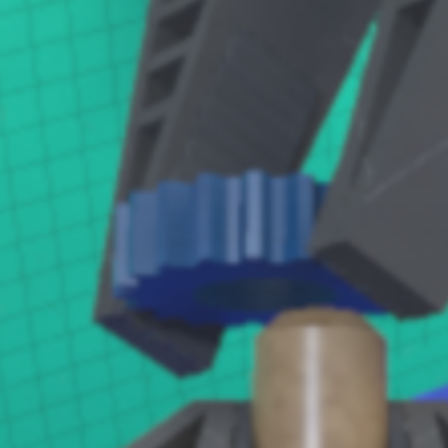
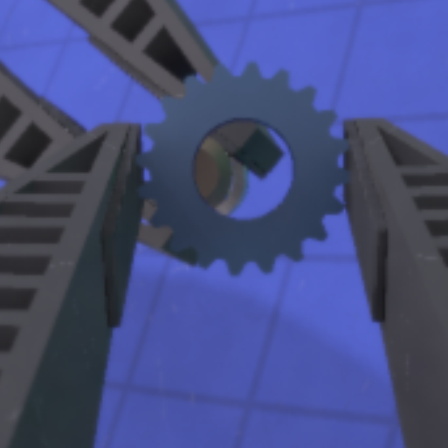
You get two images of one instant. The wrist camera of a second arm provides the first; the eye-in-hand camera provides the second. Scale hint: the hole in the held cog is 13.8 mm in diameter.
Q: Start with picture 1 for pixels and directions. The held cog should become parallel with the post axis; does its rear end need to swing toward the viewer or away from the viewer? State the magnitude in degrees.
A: 0.0°
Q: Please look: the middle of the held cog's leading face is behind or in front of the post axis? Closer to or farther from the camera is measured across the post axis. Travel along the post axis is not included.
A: Behind
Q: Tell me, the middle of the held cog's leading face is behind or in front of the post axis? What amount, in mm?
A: 5.8 mm behind
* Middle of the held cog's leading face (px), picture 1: (265, 296)
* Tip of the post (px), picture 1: (320, 319)
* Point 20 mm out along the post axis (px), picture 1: (320, 112)
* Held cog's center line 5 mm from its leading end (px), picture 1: (265, 245)
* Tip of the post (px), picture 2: (190, 174)
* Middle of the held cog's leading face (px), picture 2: (243, 170)
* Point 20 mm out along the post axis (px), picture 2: (182, 171)
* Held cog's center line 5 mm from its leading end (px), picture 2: (243, 169)
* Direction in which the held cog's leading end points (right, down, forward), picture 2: [0.00, 0.17, 0.99]
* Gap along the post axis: 3.6 mm
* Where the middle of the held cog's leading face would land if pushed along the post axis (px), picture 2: (243, 170)
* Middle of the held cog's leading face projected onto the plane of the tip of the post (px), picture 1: (265, 332)
